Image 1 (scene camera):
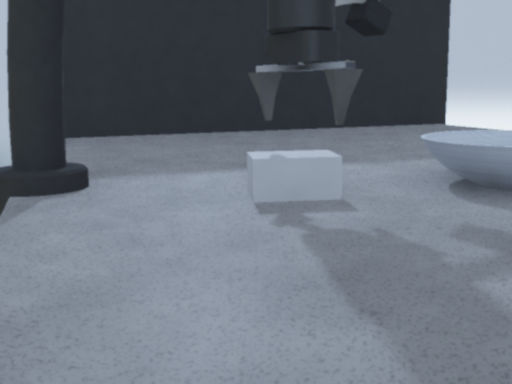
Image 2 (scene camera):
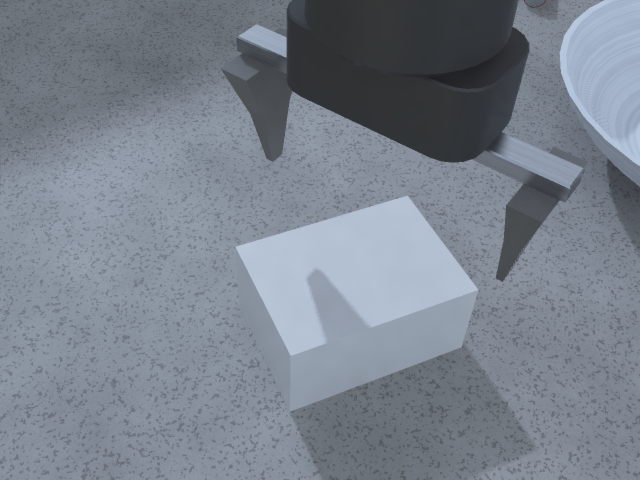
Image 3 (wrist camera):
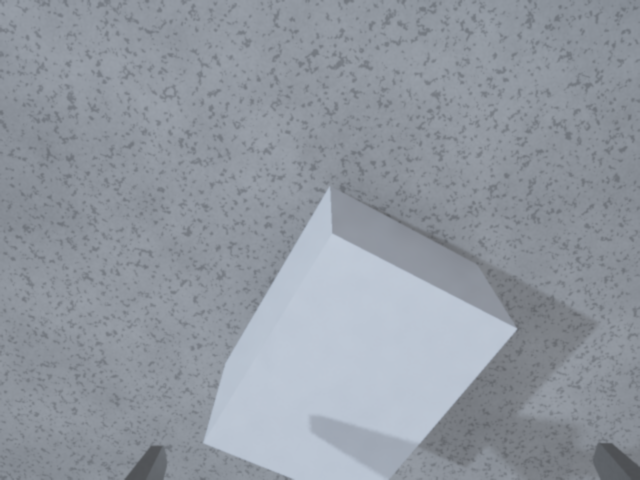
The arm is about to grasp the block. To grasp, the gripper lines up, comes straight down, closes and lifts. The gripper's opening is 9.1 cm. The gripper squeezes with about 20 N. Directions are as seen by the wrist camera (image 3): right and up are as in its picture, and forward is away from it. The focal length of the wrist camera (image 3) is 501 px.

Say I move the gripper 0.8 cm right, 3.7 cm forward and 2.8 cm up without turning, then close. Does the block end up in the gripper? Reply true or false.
true

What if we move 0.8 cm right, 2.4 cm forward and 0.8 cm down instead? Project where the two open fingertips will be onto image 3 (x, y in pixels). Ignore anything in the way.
[223, 446] and [574, 444]
